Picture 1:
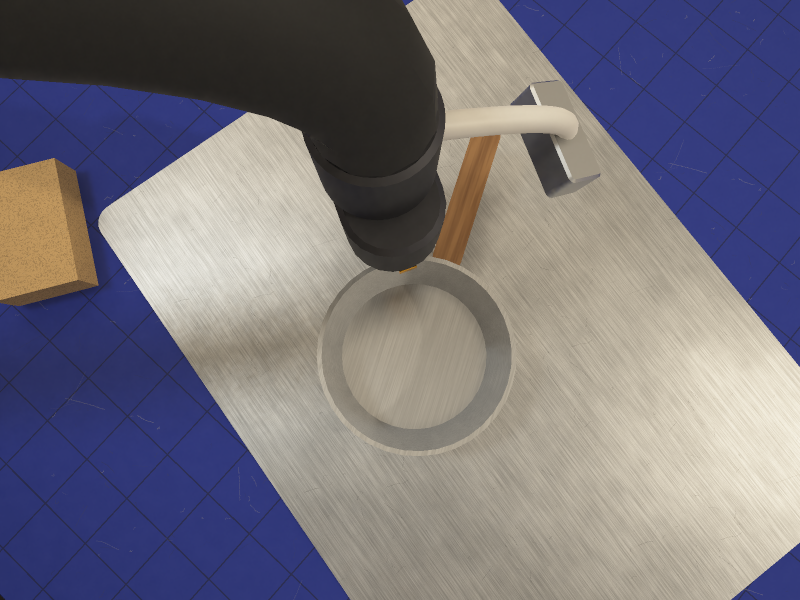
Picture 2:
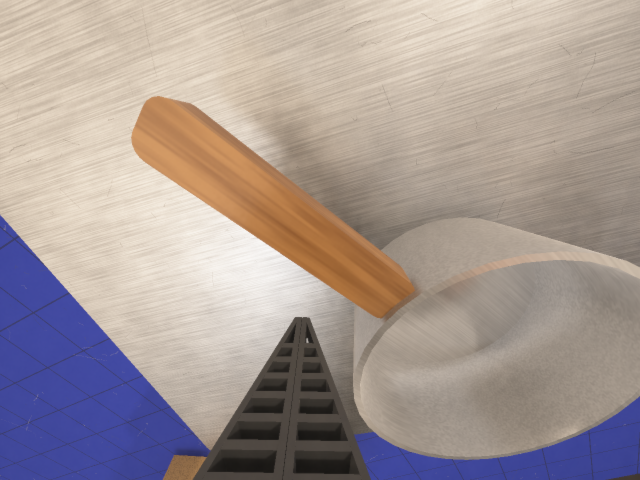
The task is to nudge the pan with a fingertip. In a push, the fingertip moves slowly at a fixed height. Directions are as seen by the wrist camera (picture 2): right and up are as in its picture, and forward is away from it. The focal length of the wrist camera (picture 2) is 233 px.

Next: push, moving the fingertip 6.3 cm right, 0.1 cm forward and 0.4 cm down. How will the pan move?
It slides along with almost no turn.
